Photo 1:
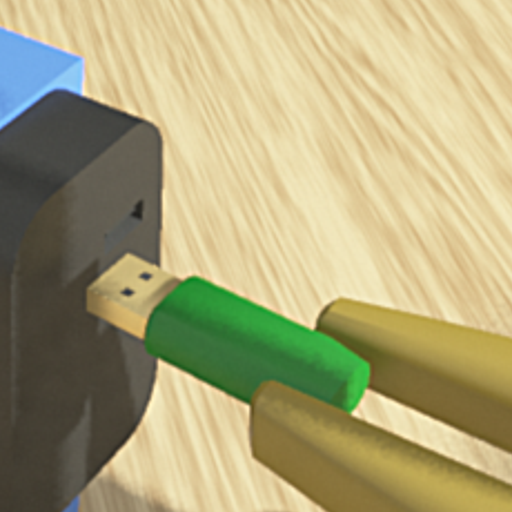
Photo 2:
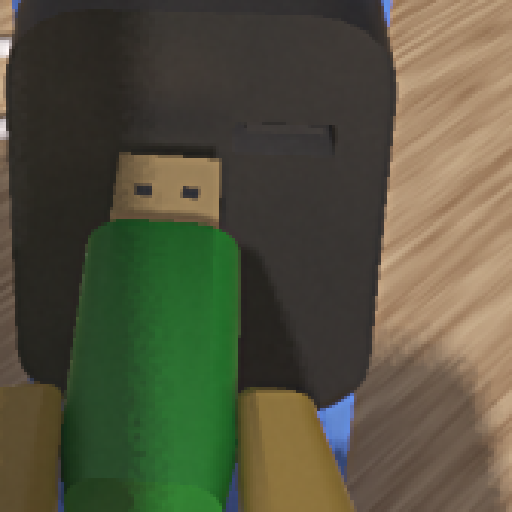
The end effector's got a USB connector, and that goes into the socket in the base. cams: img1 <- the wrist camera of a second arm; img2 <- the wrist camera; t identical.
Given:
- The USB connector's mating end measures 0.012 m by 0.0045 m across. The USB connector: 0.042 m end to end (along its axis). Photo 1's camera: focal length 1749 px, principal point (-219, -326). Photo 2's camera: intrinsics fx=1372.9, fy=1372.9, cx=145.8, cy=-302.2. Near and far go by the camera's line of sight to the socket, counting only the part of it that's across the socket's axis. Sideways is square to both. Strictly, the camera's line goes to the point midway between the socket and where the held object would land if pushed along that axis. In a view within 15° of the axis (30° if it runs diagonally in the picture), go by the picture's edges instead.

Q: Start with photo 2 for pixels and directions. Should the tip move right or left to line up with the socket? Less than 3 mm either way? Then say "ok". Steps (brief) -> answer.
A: Tip at (169, 170), socket at (284, 139)
Gap along the axis ≈ 5.1 mm
Pushed straight in, it lands at (170, 139)
Its miss has a component of 114.0 px left
Scale that way ≈ 8.31 px/mm
Offset = 114.0 / 8.31 = 13.7 mm
Answer: Right
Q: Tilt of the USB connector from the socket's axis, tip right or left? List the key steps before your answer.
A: Tip at (169, 170)
30 mm back along its center line: (152, 393)
If it were straight, that would be at (161, 393)
The difference has a component of 9.8 px left
At about 10.25 px/mm, that's 9.8 / 10.25 = 1.0 mm
Its back end leans asin(1.0 / 30) = 2° that way, so its tip points right
Answer: Right
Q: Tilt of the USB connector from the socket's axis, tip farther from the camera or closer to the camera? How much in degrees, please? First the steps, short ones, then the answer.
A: Tip at (169, 170)
30 mm back along its center line: (152, 393)
If it were straight, that would be at (161, 393)
The difference has a component of 0.1 px closer to the camera
At about 7.22 px/mm, that's 0.1 / 7.22 = 0.0 mm
Its back end leans asin(0.0 / 30) = 0° that way
Answer: 0°
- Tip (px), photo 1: (106, 281)
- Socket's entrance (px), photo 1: (124, 226)
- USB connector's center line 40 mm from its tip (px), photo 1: (333, 393)
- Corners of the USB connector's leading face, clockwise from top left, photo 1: (86, 287), (127, 252), (126, 275), (85, 311)
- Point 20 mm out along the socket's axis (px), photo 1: (230, 272)
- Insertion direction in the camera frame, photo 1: [-0.74, -0.18, 0.64]
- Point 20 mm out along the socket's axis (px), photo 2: (294, 271)
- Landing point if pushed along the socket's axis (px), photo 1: (80, 269)
